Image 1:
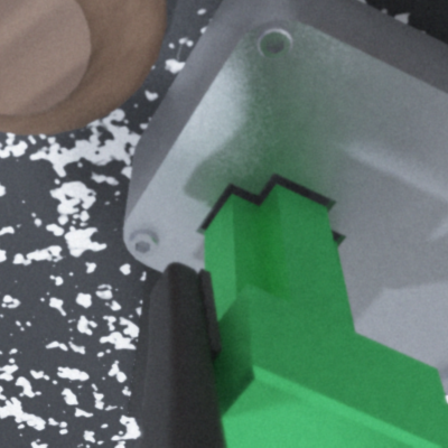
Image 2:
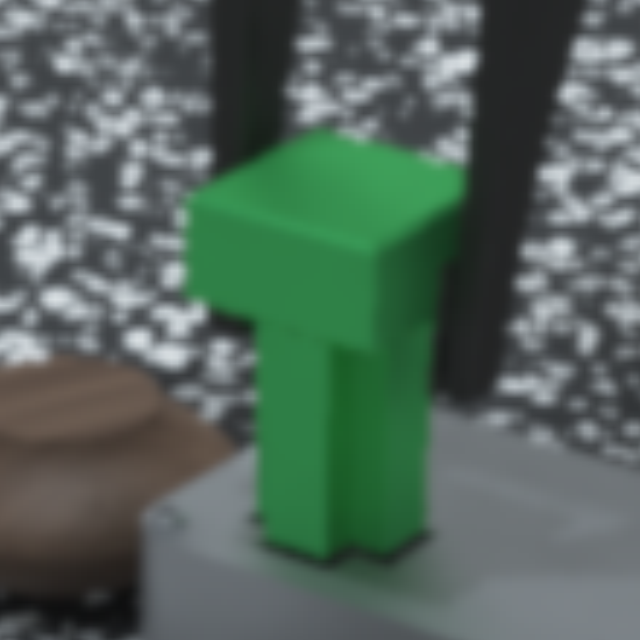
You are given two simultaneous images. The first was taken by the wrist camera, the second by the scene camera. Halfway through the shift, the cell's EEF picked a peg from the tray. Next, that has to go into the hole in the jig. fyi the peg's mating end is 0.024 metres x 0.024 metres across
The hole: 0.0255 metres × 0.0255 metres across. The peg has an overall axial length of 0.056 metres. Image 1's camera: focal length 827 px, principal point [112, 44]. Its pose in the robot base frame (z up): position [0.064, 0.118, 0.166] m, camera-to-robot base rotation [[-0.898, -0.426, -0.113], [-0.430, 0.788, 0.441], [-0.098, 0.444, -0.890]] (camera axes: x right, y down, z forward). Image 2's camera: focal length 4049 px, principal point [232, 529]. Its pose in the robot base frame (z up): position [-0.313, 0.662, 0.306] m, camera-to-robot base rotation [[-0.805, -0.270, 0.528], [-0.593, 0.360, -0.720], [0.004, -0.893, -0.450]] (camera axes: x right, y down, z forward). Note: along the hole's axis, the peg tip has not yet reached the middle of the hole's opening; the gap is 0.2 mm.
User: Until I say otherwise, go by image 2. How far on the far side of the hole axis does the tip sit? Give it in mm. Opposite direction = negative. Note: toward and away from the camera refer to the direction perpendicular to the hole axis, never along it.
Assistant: +0.2
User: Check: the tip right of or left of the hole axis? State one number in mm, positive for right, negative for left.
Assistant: -0.2
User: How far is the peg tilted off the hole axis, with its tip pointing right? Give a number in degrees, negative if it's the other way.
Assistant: 0
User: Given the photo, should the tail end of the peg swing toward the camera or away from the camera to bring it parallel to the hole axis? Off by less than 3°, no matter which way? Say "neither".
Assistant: neither
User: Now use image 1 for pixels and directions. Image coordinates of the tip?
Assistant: [269, 234]
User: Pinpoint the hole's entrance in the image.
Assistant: [270, 234]
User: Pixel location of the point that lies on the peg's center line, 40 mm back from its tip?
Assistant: [286, 396]
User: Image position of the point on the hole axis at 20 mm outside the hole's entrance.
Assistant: [278, 304]
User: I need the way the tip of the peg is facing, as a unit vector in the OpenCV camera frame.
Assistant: [0.10, -0.45, 0.89]
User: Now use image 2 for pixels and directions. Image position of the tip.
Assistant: [340, 524]
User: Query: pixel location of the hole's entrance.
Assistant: [341, 526]
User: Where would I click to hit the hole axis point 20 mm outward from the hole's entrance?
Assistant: [343, 406]
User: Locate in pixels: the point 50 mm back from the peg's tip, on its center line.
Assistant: [344, 220]
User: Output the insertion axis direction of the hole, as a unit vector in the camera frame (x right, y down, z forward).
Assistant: [0.00, 0.89, 0.45]
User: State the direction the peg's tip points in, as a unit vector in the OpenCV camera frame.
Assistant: [0.00, 0.89, 0.46]
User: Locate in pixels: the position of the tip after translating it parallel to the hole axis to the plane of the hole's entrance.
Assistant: [340, 525]
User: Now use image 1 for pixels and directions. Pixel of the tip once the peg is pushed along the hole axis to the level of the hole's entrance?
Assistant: [269, 233]
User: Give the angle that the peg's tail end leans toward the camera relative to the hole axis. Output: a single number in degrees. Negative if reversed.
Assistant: 0
